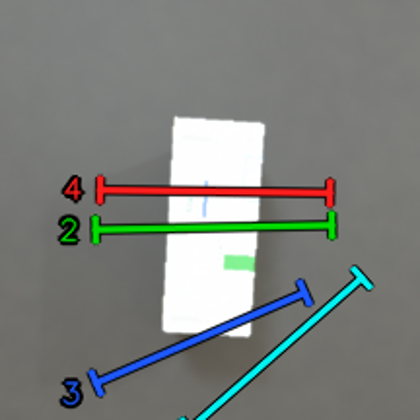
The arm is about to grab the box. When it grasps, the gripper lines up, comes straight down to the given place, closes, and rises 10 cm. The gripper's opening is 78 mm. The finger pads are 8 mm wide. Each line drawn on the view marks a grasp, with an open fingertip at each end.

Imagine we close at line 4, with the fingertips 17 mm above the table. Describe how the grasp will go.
It's held firmly, and lifts cleanly.
